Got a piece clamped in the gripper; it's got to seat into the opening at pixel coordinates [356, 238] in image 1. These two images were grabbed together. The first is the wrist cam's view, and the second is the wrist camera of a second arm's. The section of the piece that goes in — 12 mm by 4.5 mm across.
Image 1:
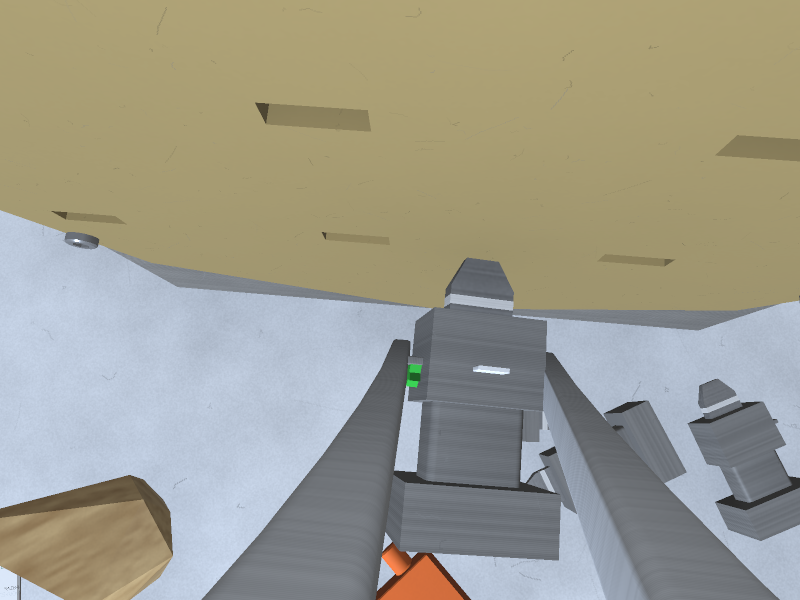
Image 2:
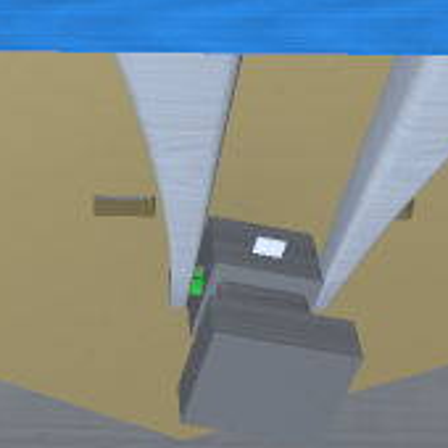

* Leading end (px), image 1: [481, 261]
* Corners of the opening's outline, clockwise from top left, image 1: [321, 232], [388, 237], [390, 245], [325, 239]
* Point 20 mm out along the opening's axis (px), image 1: [344, 344]
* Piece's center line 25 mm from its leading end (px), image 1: [472, 392]
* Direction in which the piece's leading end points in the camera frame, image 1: [0.09, -0.98, 0.20]
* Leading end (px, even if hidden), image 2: [242, 227]
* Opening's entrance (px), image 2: [124, 206]
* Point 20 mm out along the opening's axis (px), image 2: [127, 263]
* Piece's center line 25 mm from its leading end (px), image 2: [254, 301]
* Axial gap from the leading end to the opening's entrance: 1.4 mm
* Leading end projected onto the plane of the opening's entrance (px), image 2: [241, 223]
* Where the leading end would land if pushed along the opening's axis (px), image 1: [481, 254]
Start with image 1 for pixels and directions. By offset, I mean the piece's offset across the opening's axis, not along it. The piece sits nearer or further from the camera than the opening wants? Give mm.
Further, 3.2 mm.
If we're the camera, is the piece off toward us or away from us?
away from us
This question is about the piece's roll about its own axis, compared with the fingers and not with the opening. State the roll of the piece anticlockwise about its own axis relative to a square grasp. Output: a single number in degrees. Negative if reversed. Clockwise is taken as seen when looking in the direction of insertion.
-11.6
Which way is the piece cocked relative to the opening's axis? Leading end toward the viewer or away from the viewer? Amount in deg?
0.0°
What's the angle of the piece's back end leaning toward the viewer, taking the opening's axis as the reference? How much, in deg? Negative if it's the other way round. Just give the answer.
0.0
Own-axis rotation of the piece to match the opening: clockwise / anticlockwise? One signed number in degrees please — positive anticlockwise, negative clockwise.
+11.6
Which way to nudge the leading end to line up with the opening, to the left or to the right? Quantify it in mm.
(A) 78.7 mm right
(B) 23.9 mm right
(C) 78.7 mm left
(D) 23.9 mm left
D
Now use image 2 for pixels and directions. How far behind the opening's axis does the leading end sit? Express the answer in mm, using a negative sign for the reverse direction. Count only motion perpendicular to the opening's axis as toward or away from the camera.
+7.5
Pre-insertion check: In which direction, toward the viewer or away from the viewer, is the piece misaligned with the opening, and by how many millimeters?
Away from the viewer, 7.5 mm
